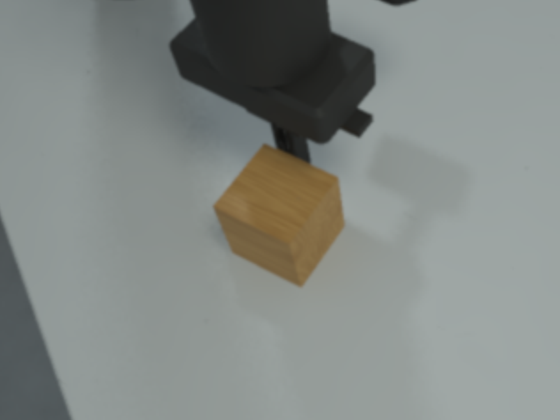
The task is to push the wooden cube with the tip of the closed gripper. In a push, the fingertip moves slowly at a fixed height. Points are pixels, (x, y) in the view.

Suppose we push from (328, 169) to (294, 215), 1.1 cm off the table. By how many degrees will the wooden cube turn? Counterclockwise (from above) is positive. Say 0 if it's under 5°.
0

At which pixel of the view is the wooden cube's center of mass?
(283, 216)

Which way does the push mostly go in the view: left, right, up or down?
down
